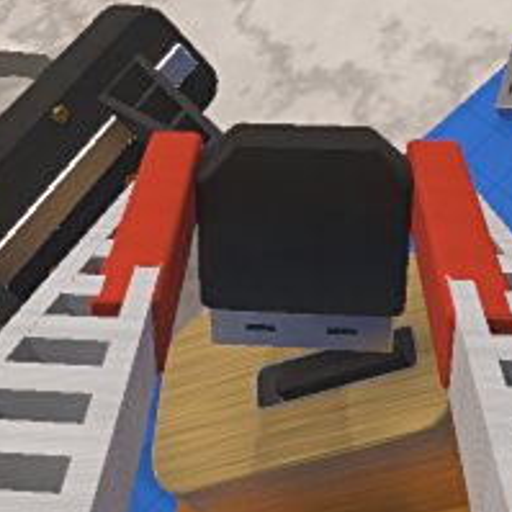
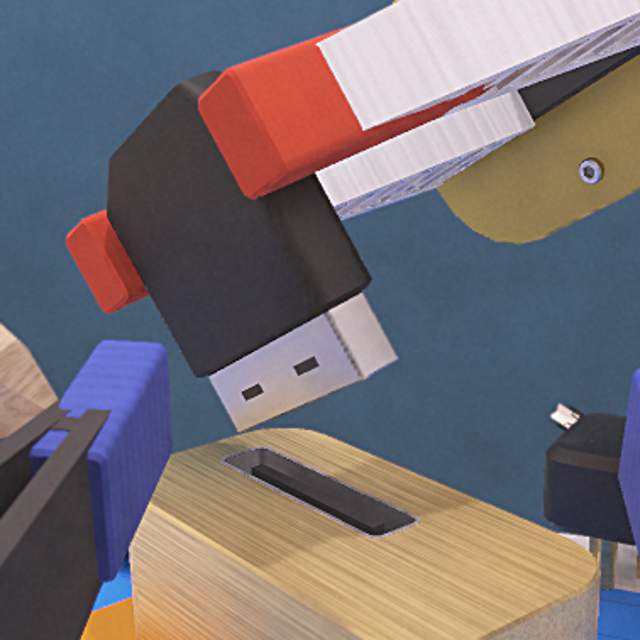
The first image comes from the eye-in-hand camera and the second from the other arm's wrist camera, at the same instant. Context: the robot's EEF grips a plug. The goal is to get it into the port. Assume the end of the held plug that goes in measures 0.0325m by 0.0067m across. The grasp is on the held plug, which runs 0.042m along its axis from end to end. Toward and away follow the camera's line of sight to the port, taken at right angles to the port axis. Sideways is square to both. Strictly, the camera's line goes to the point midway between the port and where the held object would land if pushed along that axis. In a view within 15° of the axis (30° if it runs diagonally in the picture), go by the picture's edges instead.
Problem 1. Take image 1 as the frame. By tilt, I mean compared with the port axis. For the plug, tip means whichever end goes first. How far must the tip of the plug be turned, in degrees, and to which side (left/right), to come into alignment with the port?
30 degrees, right
